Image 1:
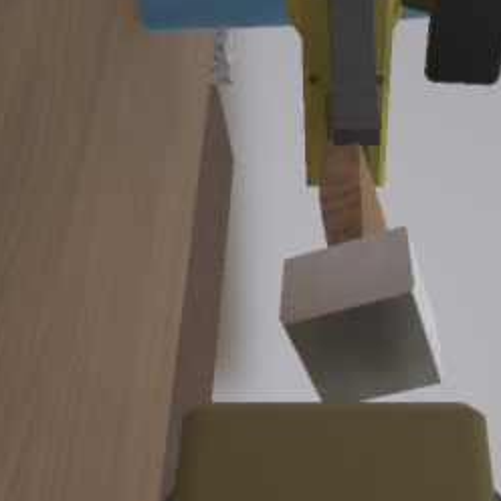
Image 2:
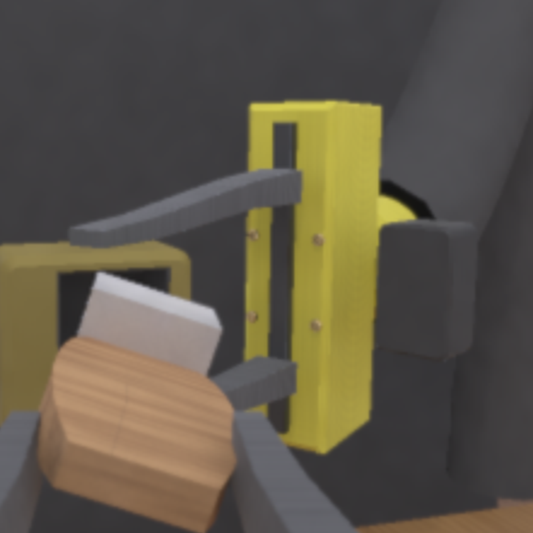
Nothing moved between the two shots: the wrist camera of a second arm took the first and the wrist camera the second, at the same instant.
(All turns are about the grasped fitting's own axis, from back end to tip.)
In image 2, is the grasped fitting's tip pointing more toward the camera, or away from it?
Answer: Away
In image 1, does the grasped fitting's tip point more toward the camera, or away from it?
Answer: Toward
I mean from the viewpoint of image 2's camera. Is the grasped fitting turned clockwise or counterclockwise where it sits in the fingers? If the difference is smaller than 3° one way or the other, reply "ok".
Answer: Clockwise
